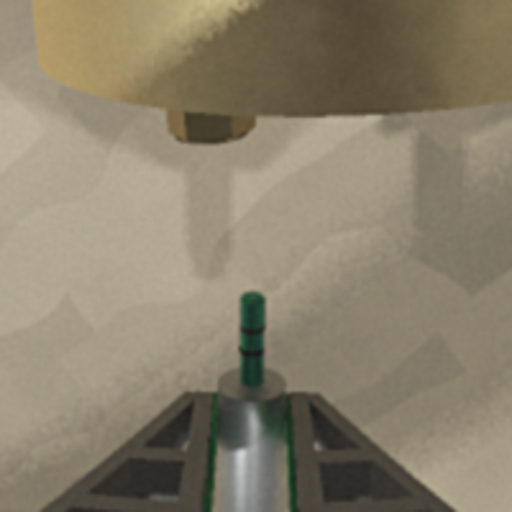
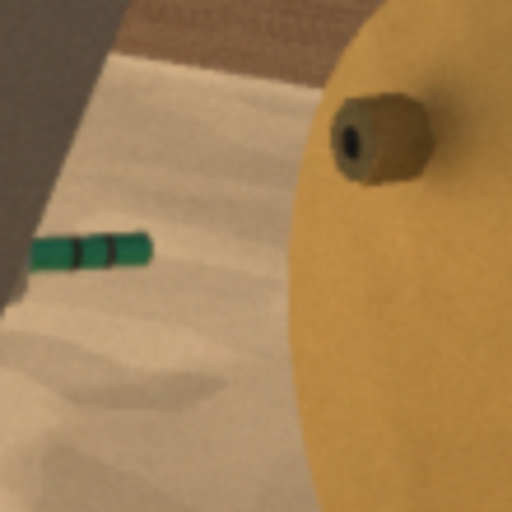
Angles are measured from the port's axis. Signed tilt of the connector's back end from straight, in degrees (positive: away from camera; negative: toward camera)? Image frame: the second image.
+3°
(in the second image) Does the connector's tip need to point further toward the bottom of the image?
No
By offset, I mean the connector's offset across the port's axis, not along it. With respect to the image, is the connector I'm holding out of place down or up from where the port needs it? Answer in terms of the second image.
down
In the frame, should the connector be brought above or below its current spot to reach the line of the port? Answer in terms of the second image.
Above
